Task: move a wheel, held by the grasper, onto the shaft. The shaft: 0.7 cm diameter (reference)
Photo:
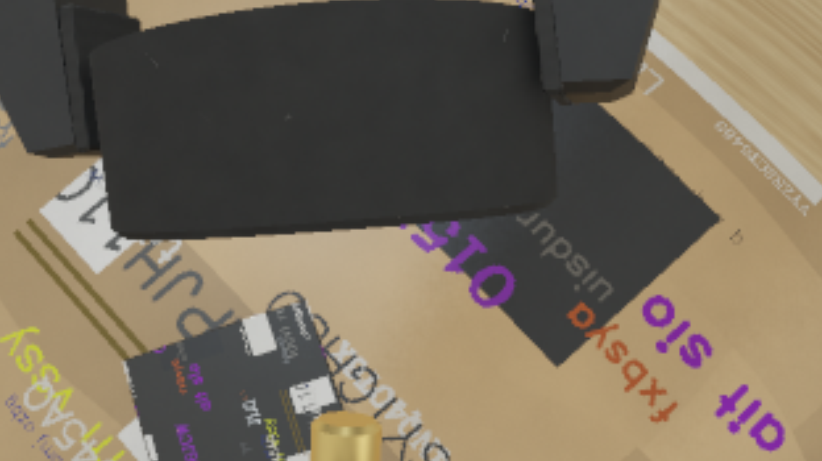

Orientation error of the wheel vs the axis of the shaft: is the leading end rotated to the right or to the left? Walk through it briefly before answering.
Leading end at (334, 211)
10 mm back along its center line: (324, 109)
If it were straight, that would be at (336, 109)
The difference has a component of 11.7 px to the left
At about 10.6 px/mm, that's 11.7 / 10.6 = 1.1 mm
Its rear end leans asin(1.1 / 10) = 6° that way, so its leading end points to the right
Final answer: right
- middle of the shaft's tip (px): (346, 419)
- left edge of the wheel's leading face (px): (118, 232)
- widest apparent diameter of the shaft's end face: 57 px
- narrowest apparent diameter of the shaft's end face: 16 px
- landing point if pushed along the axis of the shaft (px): (328, 411)
